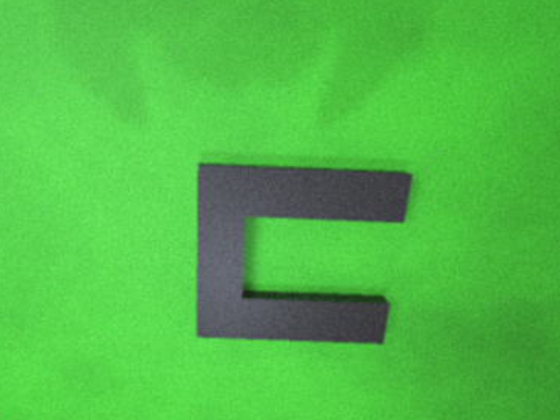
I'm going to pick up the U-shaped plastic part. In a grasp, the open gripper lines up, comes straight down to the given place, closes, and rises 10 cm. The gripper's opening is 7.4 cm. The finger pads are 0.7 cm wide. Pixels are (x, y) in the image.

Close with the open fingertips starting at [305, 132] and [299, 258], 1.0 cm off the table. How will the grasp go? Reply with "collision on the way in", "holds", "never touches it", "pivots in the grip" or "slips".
holds
